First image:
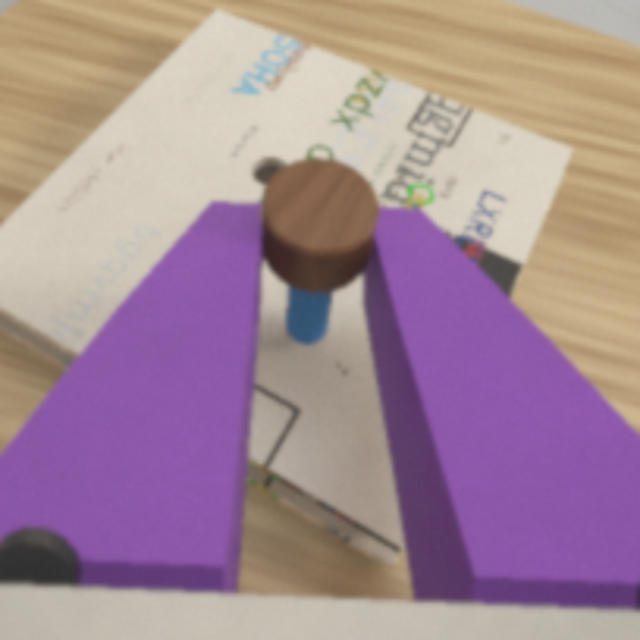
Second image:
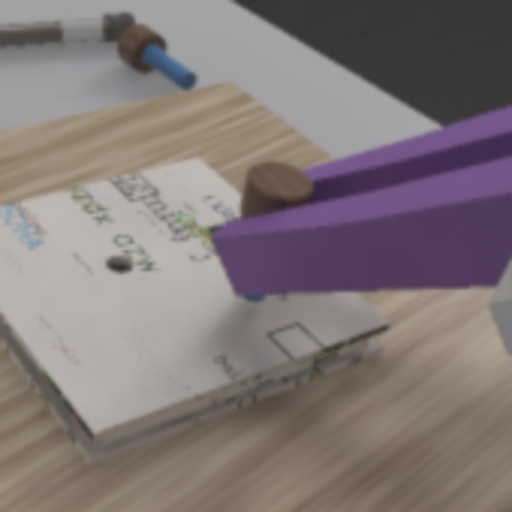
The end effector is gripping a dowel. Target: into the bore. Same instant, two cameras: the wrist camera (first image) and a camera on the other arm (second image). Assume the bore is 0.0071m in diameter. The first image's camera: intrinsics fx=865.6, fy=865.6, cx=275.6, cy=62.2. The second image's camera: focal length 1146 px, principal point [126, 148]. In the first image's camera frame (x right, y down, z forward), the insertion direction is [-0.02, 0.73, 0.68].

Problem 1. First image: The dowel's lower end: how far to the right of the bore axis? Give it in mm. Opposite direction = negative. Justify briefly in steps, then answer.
Leading end at [306, 324], bore at [270, 171]
Gap along the axis ≈ 2.3 mm
Pushed straight in, it lands at [305, 332]
Its miss has a component of 42.6 px right
Scale that way ≈ 5.92 px/mm
Offset = 42.6 / 5.92 = 7.2 mm
Answer: 7.2
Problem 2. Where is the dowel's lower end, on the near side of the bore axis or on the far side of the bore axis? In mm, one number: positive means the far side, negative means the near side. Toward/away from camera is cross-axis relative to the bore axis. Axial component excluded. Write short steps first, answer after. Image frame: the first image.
The first image: leading end at [306, 324], bore at [270, 171]
The second image: leading end at [252, 293], bore at [119, 264]
Let g be the gap along the axis, d the offset away from the first image's camera, and s the offset to the right in the first image
s ≈ 7.2 mm
In the first image it looks -23.2 mm out along the axis: 0.64 g + 0.77 d - 0.03 s = -23.2
In the second image it looks 31.6 mm across the axis (right is positive): -0.88 d + 0.47 s = 31.6
Solving: g = 2.7 mm, d = -32.1 mm
Answer: -32.1
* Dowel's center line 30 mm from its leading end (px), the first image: [319, 212]
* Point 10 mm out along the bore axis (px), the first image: [271, 134]
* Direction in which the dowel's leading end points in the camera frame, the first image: [-0.03, 0.70, 0.72]
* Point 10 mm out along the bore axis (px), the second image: [123, 230]
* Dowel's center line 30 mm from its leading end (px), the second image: [278, 187]
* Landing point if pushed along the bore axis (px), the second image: [250, 300]
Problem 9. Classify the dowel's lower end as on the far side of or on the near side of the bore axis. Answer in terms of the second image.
Near side
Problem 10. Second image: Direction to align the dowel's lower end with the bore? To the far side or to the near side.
Far side
